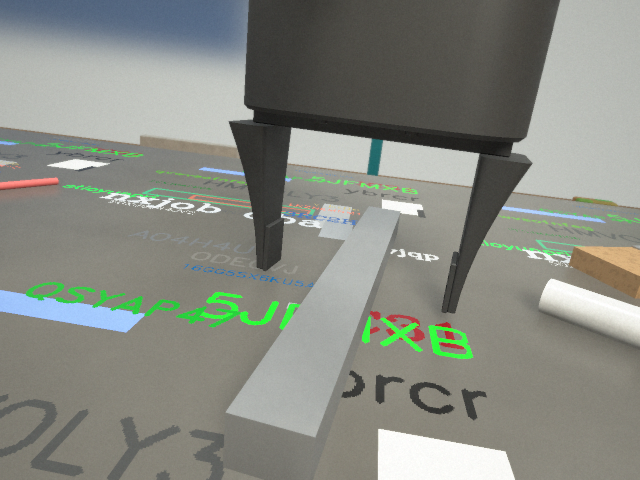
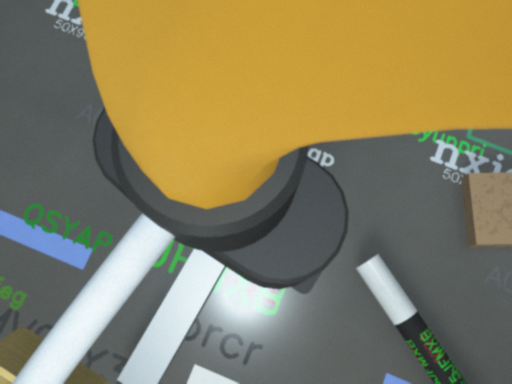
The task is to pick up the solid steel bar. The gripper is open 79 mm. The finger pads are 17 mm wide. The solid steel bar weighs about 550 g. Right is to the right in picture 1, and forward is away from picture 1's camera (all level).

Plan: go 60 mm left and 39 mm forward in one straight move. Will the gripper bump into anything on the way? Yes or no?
Yes
